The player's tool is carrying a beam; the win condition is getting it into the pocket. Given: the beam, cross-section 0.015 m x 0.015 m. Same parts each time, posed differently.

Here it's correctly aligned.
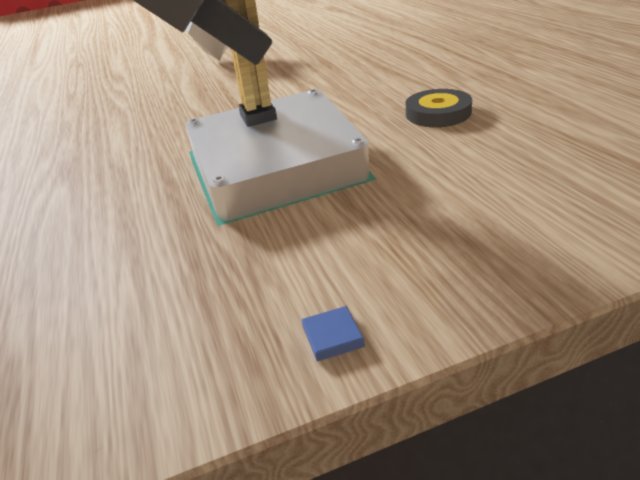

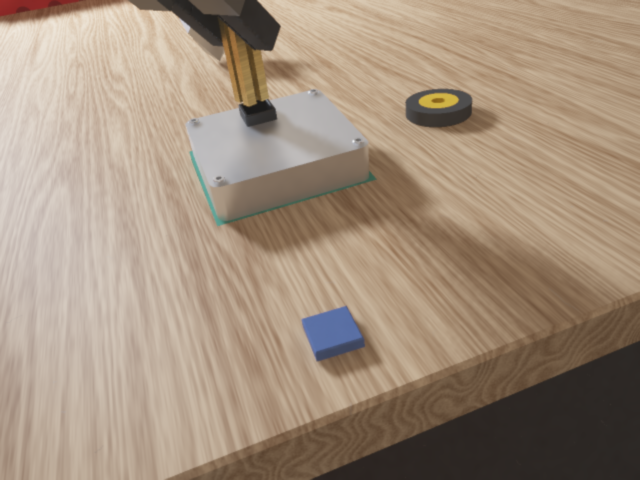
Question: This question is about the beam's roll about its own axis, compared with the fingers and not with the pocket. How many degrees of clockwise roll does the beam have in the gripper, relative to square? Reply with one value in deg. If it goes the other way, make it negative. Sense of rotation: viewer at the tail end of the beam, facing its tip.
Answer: +18
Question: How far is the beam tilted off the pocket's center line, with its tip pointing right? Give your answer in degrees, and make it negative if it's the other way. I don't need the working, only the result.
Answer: +1
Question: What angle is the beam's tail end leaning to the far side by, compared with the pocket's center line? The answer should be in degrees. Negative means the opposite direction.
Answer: +5
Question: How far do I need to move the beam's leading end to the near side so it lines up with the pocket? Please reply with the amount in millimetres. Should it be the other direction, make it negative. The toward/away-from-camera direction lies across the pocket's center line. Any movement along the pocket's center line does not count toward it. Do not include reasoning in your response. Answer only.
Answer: +2
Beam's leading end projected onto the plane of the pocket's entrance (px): [253, 105]

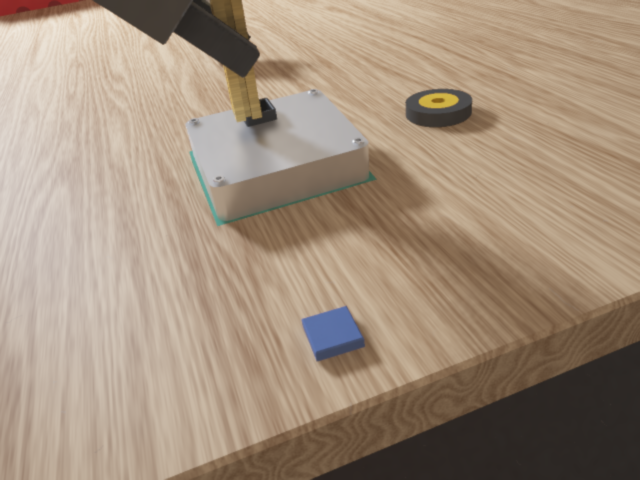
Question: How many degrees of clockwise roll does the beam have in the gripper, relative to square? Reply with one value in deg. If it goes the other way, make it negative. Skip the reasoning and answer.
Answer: 0
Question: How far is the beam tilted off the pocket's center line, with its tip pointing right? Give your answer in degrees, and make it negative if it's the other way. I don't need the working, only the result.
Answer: 0
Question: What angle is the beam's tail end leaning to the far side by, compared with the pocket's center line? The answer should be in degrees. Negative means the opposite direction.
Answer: 0
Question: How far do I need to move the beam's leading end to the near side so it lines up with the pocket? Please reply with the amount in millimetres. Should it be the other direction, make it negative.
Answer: -9
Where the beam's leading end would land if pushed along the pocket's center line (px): [247, 114]

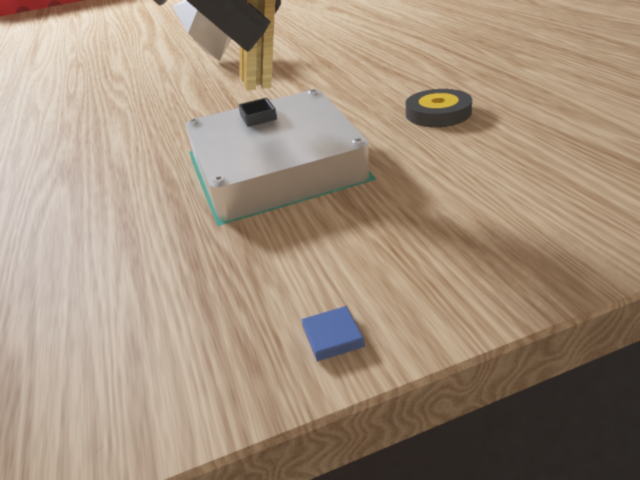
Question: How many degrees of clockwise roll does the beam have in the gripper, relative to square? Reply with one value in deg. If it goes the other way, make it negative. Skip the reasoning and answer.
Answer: -30
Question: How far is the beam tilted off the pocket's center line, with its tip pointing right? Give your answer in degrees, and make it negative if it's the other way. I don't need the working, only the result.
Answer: -9
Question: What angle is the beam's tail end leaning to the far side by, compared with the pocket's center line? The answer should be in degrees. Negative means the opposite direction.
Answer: -10
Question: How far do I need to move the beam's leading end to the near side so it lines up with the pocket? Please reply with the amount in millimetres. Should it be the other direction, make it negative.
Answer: +1
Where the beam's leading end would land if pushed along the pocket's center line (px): [259, 105]

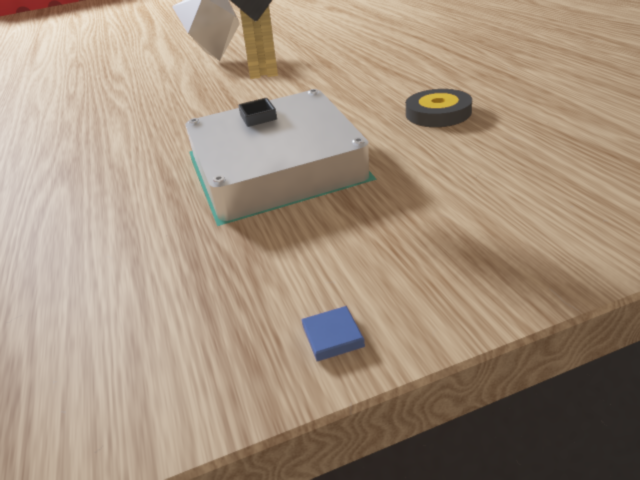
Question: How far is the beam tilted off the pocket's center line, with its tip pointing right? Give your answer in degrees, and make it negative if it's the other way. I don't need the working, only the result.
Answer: -1
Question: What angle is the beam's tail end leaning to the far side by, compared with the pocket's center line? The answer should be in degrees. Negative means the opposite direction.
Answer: +7
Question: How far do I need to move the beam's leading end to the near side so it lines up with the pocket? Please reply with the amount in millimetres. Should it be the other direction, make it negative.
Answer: -19
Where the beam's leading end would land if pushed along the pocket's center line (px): [270, 119]

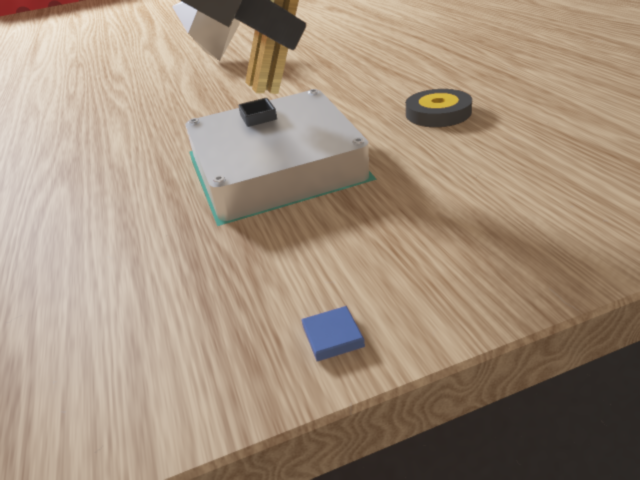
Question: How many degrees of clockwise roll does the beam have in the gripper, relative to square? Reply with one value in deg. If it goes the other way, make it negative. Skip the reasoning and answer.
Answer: -1
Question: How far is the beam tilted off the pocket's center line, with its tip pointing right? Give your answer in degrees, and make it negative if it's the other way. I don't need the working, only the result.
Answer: -20
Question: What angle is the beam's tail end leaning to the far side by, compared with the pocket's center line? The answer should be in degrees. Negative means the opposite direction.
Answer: +2
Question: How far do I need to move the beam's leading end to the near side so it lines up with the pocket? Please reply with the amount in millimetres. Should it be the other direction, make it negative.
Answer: +1
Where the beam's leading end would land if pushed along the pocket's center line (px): [264, 104]

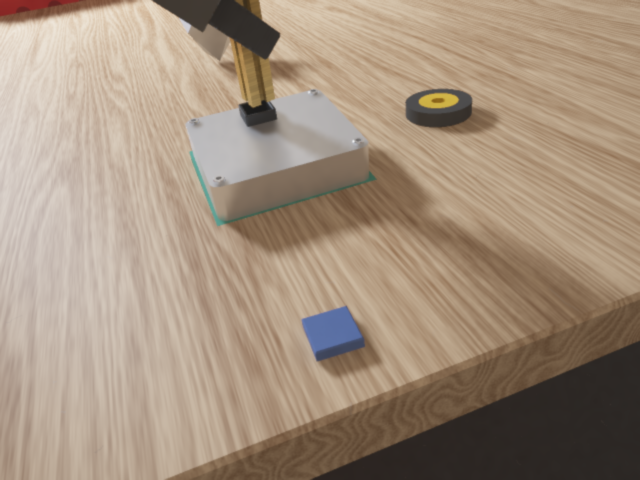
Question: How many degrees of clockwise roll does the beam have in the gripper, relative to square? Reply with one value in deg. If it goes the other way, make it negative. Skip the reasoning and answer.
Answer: +2
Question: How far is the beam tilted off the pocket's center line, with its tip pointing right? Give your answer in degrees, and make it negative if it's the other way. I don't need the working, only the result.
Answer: +1
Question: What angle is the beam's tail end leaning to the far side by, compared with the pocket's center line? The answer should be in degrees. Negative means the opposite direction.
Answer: -2
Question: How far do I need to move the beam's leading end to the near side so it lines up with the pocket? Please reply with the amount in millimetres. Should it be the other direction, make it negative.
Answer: -1
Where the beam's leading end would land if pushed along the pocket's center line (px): [259, 106]

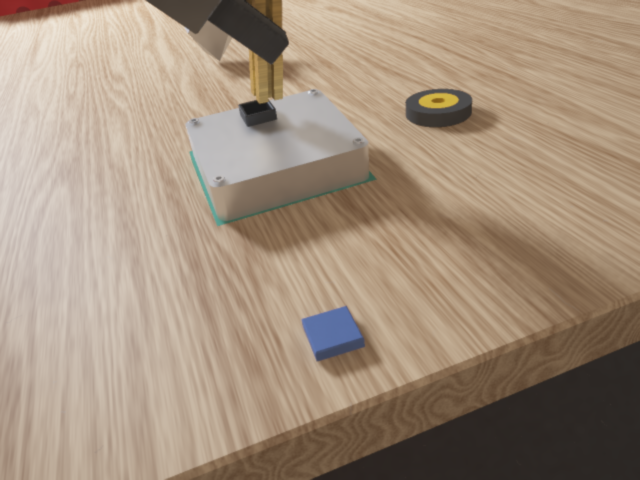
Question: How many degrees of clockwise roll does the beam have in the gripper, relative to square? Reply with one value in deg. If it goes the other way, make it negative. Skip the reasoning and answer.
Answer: -12
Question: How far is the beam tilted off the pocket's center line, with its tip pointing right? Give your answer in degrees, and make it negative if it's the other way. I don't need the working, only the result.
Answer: -7
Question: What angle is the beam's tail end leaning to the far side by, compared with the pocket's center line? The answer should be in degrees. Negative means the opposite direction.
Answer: -3
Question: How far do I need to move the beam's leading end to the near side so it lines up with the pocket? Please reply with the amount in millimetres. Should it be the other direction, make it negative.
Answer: +1
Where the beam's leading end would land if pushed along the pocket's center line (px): [268, 103]
